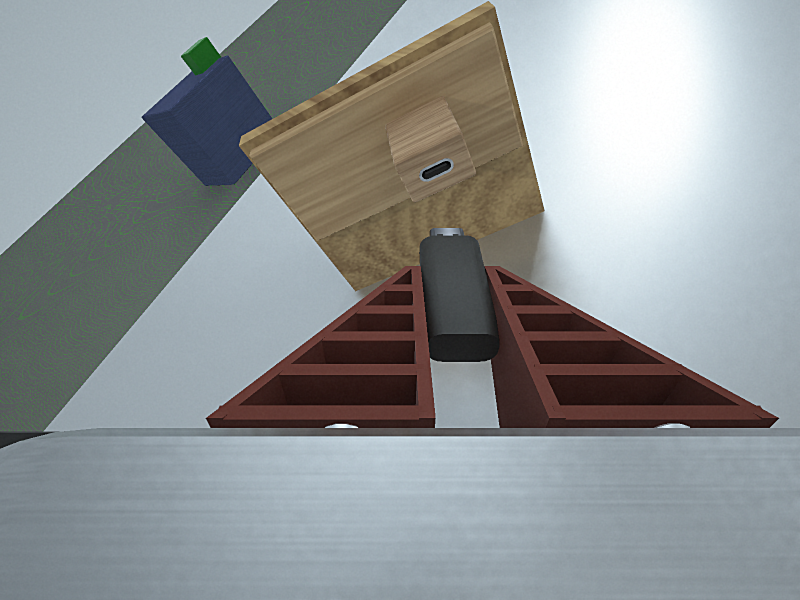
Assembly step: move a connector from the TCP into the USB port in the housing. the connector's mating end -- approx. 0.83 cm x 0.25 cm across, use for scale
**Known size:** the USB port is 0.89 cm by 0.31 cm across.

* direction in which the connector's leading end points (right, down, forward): [0.00, -0.66, 0.75]
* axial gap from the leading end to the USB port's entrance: 29.5 mm
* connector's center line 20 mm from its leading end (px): (453, 284)
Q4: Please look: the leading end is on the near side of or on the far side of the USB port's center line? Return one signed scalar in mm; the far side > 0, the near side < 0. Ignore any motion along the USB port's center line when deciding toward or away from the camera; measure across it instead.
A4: -1.5
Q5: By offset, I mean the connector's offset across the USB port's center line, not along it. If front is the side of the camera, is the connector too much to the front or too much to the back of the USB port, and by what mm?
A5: Too much to the front, 1.5 mm.
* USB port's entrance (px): (436, 170)
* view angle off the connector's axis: 33.1°
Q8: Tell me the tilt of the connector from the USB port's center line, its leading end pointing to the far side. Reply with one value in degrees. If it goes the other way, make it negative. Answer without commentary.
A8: 7.1
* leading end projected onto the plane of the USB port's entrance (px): (426, 169)
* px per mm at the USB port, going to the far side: 3.0
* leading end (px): (446, 231)
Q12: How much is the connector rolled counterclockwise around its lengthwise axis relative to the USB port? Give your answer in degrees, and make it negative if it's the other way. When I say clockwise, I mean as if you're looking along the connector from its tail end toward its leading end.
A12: -24.7
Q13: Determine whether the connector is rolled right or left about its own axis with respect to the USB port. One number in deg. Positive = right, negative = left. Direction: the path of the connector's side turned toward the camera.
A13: 24.7
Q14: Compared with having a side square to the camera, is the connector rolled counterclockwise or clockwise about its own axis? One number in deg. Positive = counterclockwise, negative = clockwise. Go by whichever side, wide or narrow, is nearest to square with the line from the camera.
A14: -10.8
